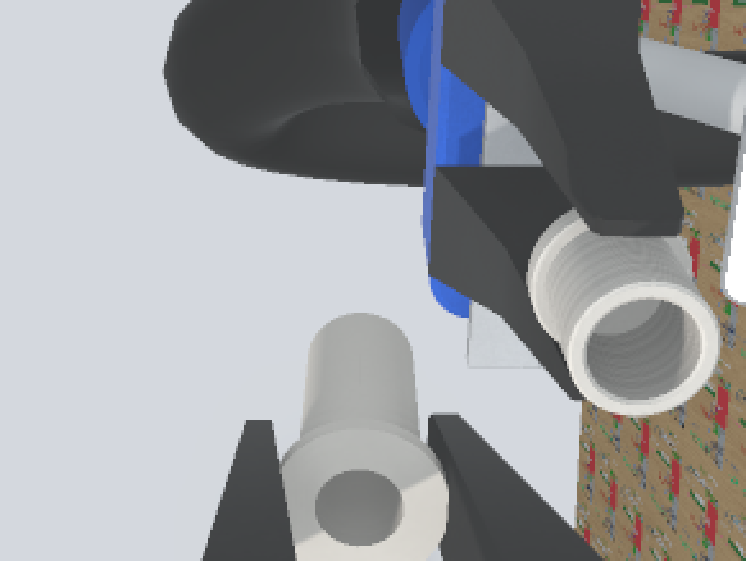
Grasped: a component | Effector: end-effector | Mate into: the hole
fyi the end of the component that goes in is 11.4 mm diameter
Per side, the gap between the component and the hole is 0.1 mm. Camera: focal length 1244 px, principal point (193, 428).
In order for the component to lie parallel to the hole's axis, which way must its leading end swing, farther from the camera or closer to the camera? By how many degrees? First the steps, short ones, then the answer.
Leading end at (360, 361)
30 mm back along its center line: (359, 500)
If it were straight, that would be at (359, 502)
The difference has a component of 2.1 px closer to the camera
At about 10.05 px/mm, that's 2.1 / 10.05 = 0.2 mm
Its tail end leans asin(0.2 / 30) = 0° that way
So: 0°
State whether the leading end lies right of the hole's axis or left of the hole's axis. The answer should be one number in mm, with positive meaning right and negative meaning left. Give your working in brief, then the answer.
Leading end at (360, 361), hole at (644, 352)
Gap along the axis ≈ 0.2 mm
Pushed straight in, it lands at (360, 360)
Its miss has a component of 278.6 px left
Scale that way ≈ 9.66 px/mm
Offset = 278.6 / 9.66 = 28.8 mm
So: -28.8
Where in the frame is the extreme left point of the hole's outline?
(588, 365)
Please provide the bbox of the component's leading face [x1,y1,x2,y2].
[307, 312, 413, 408]
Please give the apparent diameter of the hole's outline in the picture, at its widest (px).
117 px
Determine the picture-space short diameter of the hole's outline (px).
99 px
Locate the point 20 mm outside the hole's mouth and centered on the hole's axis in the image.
(688, 440)
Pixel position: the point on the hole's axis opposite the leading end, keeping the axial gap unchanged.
(644, 352)
